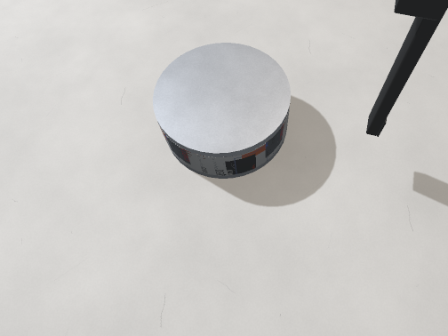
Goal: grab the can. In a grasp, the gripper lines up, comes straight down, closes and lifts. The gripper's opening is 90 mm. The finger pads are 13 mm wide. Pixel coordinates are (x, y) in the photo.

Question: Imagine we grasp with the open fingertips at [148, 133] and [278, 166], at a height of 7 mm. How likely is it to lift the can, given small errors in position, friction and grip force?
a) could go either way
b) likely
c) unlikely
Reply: a
